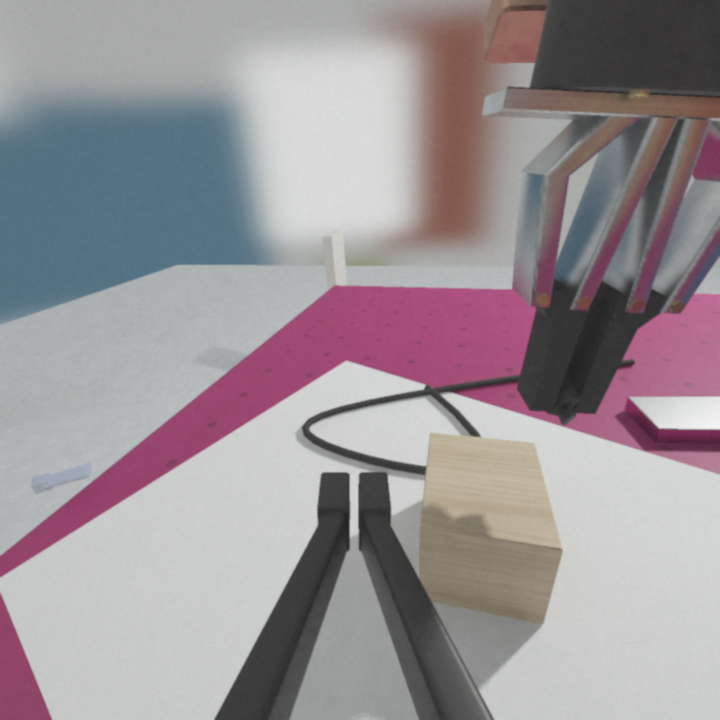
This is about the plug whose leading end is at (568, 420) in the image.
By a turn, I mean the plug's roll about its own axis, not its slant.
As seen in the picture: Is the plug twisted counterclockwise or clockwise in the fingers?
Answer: Clockwise
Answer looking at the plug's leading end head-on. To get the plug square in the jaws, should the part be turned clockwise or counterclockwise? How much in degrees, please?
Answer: Counterclockwise, 13.8°
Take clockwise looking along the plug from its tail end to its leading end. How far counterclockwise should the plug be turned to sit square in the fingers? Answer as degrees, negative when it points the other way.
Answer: -13.8
